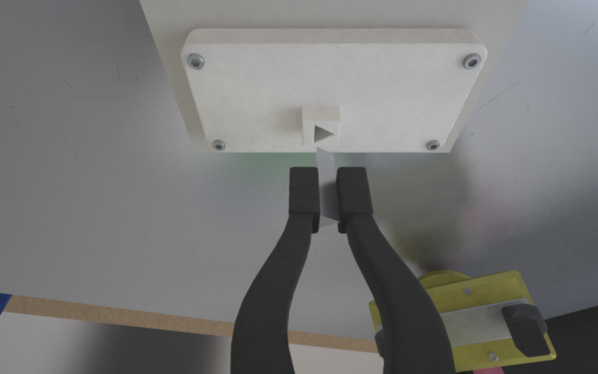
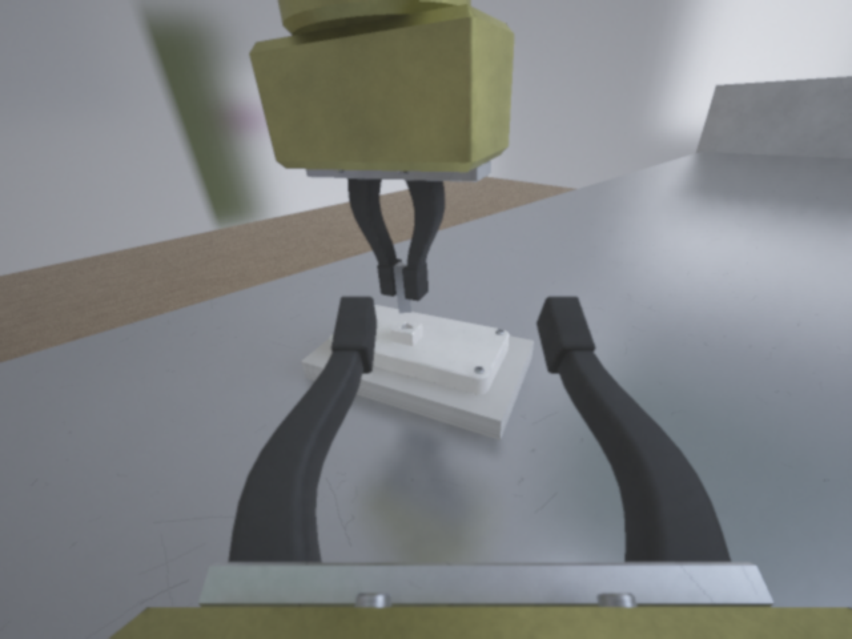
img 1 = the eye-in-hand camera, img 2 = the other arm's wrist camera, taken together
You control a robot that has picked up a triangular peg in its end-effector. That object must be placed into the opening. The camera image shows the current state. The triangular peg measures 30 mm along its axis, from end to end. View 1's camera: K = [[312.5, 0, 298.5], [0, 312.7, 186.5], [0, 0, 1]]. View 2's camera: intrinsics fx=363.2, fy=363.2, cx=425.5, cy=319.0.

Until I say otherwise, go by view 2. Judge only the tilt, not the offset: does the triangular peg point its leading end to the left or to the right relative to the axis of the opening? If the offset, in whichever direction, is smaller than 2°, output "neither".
neither

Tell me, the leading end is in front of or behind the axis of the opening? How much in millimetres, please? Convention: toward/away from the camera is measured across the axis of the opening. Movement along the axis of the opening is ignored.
0.0 mm
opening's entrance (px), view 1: [320, 134]
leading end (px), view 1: [322, 153]
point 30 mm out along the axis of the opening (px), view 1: [324, 195]
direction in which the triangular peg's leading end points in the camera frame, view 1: [0.00, -0.78, 0.62]
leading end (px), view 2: [405, 311]
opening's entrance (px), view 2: [406, 326]
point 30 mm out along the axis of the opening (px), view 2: [402, 281]
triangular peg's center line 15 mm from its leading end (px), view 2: [402, 288]
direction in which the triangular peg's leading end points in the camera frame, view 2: [0.06, 0.86, 0.51]
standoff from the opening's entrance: 10.6 mm
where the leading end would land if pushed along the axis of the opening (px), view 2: [406, 326]
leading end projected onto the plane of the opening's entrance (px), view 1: [320, 134]
